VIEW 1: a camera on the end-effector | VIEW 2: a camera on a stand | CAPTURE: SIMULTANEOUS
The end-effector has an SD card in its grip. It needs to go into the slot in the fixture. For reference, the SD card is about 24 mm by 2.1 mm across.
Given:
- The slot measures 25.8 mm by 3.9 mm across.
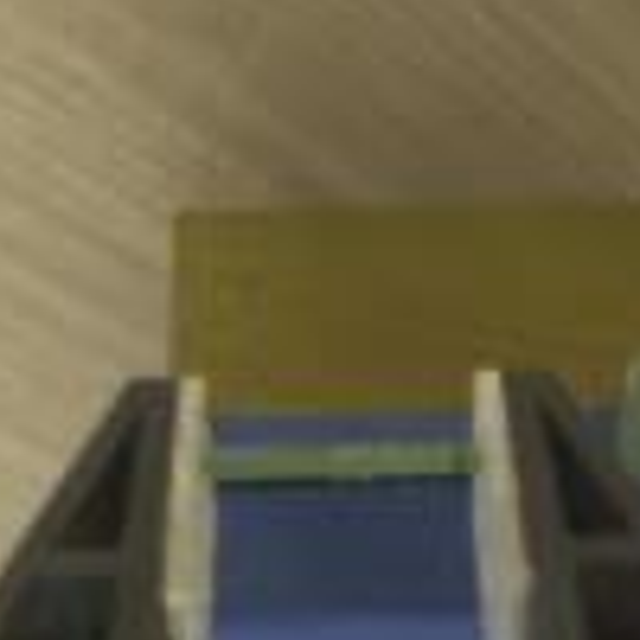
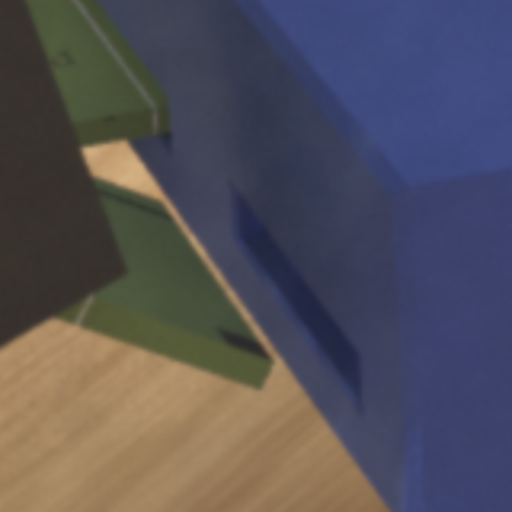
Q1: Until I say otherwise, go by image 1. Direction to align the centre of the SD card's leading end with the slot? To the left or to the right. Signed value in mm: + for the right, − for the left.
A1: 0
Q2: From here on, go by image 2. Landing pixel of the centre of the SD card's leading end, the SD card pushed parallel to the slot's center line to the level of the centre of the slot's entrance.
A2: (295, 277)
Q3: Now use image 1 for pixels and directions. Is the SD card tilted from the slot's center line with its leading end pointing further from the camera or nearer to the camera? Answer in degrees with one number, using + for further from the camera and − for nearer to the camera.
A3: 32
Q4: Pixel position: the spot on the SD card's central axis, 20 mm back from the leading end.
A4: (341, 459)
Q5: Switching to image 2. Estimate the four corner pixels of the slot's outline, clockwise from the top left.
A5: (231, 186), (358, 357), (361, 411), (234, 238)
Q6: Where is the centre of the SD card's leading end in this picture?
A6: (212, 293)
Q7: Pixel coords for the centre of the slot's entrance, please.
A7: (294, 295)
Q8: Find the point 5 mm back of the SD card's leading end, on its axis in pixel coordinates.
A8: (145, 269)
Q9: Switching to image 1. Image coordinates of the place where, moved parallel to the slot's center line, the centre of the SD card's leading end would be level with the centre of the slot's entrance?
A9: (341, 481)
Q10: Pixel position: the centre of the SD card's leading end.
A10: (340, 454)
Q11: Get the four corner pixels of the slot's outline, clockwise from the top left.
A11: (221, 455), (467, 448), (470, 481), (221, 487)
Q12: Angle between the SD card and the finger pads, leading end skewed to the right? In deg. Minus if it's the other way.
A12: 0
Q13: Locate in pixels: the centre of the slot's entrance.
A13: (345, 468)
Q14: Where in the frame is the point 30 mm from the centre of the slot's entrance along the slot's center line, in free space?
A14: (340, 301)
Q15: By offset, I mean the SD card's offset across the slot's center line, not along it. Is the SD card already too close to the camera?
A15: Yes
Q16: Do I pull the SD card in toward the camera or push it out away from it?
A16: Push it out away from the camera, 2 mm.
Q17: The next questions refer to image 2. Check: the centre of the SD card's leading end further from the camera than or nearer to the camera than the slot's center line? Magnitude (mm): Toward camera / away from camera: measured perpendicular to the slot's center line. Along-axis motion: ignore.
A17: 1 mm nearer
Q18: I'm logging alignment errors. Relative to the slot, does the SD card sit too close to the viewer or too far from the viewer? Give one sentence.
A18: It sits too close to the viewer.
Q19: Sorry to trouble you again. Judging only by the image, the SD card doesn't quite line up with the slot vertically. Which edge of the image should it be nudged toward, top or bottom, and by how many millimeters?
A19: Bottom, 1 mm
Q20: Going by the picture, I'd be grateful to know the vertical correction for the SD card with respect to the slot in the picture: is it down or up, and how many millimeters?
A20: Down, 1 mm
